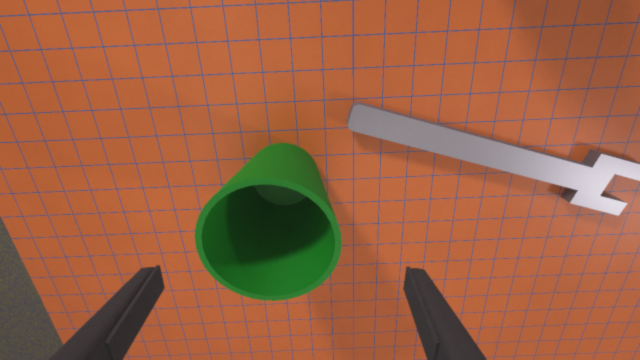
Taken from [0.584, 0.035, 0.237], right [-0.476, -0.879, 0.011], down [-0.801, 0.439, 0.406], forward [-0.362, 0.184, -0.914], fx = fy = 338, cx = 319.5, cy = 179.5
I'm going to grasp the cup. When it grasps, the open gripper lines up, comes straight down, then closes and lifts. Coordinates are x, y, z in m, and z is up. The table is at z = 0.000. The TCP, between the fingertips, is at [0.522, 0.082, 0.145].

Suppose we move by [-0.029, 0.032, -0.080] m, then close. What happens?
It's held firmly, and lifts cleanly.

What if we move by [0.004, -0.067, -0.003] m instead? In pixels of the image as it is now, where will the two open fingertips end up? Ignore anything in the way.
[334, 174] and [598, 177]

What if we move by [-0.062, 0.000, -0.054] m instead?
[276, 289] and [424, 289]

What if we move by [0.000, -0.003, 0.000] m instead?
[168, 273] and [411, 274]

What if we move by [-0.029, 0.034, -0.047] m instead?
[184, 280] and [343, 281]

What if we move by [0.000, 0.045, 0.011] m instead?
[41, 350] and [288, 350]
